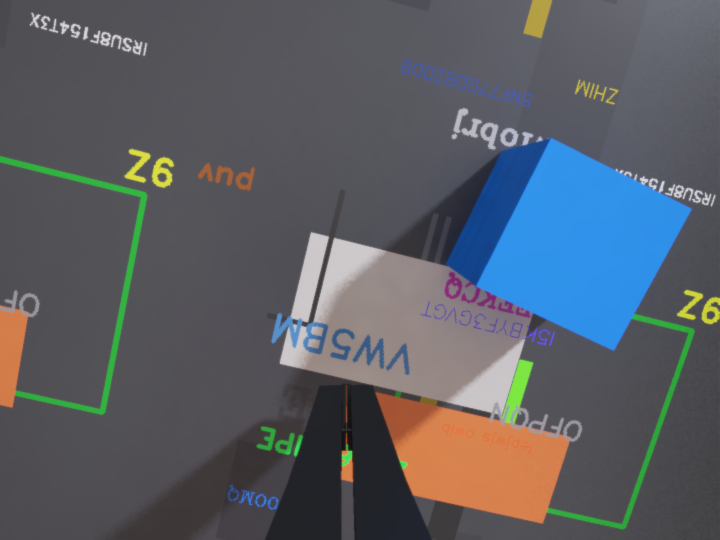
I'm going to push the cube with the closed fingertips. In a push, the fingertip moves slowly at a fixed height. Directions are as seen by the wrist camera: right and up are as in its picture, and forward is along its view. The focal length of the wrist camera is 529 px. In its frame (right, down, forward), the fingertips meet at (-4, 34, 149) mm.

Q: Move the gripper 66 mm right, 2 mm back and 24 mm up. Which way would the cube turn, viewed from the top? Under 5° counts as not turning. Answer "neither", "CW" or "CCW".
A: CCW
